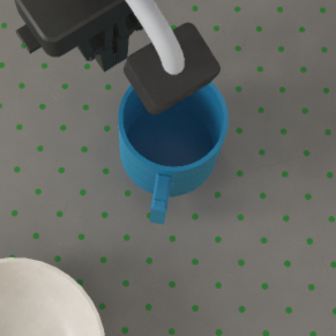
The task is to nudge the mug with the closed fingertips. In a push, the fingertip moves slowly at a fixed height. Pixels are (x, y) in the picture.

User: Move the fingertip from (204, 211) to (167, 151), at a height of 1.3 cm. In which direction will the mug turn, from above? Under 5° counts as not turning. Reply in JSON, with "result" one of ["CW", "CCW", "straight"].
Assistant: {"result": "straight"}
